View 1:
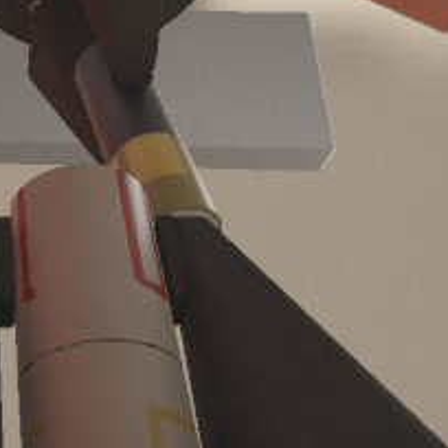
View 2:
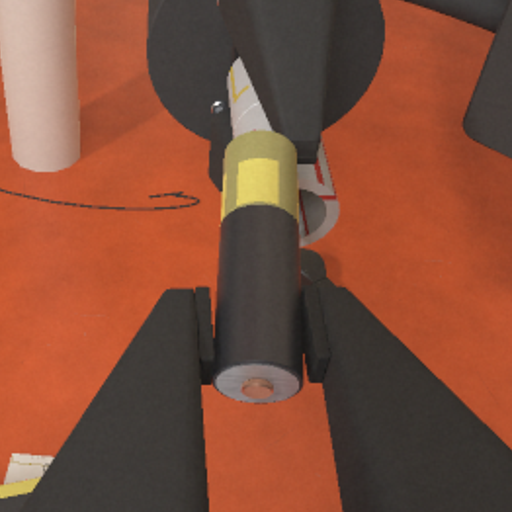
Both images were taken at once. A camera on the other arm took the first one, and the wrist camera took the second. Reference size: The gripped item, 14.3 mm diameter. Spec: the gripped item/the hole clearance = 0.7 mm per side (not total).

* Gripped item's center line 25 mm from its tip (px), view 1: (139, 141)
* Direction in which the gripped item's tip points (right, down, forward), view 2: [0.08, -0.79, 0.60]
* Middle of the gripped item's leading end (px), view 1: (180, 237)
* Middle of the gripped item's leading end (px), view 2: (260, 155)
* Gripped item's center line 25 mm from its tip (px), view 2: (259, 256)
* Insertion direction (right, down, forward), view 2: [-0.02, -0.73, 0.68]
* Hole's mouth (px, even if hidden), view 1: (78, 211)
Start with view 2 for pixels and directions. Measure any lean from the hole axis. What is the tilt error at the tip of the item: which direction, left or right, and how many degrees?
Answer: Right, 7°
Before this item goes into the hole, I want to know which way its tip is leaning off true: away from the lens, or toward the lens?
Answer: Toward the lens
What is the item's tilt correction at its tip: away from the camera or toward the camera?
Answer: The tip needs 5° away from the camera.
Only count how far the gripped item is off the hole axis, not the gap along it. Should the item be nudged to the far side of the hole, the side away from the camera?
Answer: Yes
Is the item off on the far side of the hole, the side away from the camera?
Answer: No
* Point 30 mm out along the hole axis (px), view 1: (61, 84)
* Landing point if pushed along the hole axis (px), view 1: (181, 244)
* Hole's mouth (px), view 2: (290, 215)
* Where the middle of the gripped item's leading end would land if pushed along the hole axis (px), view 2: (259, 151)
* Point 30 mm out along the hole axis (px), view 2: (310, 325)
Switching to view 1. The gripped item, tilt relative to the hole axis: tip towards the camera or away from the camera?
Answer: Towards
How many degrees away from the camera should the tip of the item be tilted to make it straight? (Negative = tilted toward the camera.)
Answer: 4°
